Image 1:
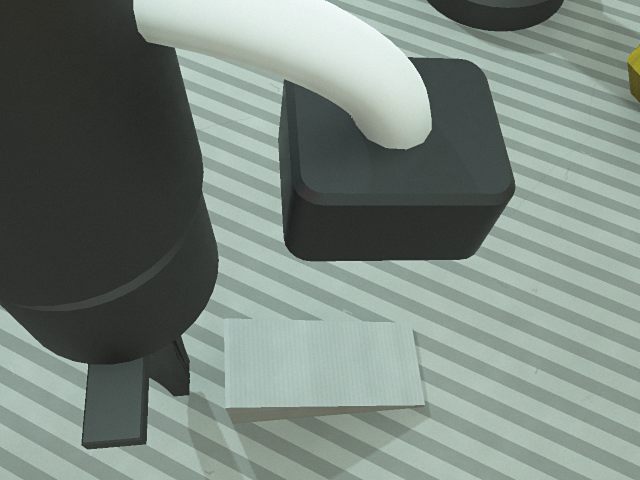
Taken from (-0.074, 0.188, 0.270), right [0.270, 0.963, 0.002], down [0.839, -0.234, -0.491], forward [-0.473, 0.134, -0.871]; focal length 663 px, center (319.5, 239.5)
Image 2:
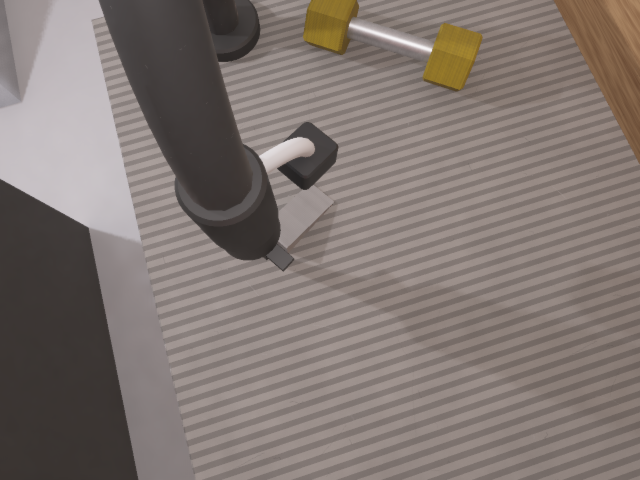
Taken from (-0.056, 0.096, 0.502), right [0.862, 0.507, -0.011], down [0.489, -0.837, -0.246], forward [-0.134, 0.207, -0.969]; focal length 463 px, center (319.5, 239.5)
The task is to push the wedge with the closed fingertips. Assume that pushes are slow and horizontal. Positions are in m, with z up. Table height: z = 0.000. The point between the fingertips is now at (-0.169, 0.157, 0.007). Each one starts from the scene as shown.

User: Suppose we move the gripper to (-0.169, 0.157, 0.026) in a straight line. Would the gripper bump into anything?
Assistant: No.

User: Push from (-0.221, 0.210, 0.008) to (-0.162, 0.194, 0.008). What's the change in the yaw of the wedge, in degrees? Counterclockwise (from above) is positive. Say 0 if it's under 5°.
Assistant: 26

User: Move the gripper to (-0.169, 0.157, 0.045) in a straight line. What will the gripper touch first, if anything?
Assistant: Nothing
